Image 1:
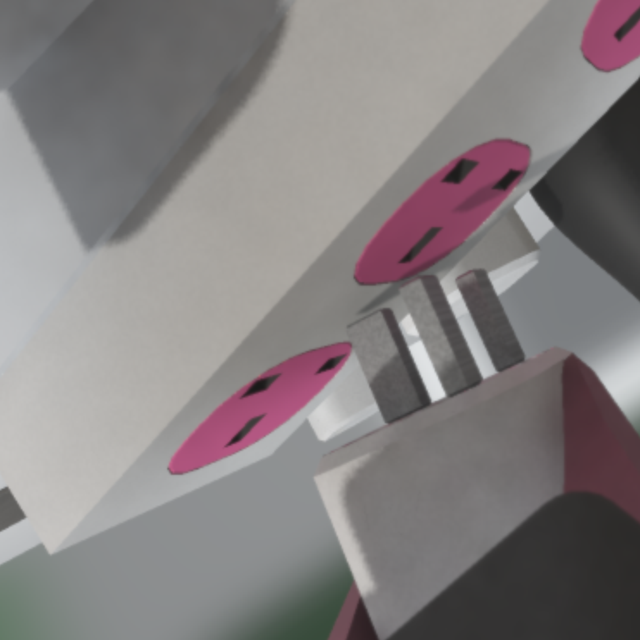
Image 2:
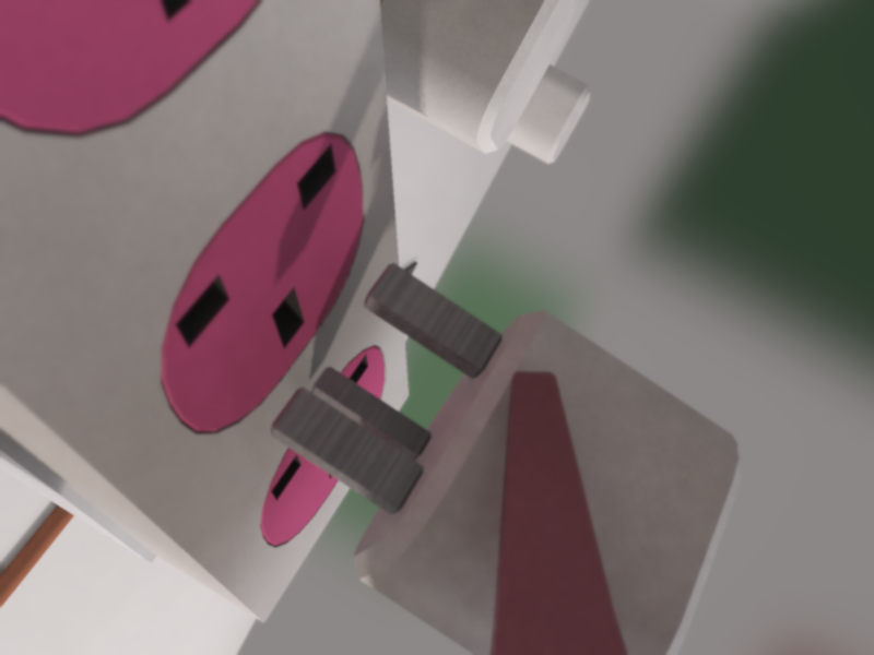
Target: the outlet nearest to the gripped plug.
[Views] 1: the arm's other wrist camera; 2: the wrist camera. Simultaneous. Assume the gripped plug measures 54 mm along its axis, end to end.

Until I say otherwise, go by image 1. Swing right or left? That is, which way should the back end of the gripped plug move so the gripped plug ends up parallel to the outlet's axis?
right
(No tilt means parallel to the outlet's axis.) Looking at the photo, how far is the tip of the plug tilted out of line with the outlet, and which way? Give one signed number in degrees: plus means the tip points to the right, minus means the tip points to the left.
16°
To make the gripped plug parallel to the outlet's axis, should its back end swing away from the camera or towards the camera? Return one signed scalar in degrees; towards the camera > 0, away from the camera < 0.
6
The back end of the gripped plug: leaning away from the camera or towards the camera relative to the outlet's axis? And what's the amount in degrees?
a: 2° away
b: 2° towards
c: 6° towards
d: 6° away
d
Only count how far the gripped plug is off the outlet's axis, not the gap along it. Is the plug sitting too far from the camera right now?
Yes
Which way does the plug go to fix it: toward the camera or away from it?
Toward the camera, 5.5 mm.
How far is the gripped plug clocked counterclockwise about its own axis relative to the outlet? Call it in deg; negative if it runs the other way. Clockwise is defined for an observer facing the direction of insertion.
0
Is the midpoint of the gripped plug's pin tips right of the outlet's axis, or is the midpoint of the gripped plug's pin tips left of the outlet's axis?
left
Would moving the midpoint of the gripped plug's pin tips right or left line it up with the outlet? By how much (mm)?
15.7 mm right
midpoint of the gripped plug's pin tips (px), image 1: (400,299)
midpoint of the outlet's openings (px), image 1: (448,215)
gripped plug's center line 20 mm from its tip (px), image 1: (447,404)
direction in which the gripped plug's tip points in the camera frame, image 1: [-0.42, -0.90, 0.16]
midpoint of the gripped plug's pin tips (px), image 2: (323,366)
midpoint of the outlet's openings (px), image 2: (278,287)
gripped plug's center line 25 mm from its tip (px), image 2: (468,463)
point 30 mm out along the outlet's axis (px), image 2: (492,391)
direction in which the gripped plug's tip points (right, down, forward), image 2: [-0.83, -0.55, -0.01]
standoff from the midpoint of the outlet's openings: 4.3 mm
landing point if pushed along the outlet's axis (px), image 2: (298,354)
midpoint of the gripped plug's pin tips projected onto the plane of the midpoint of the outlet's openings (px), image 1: (385,281)
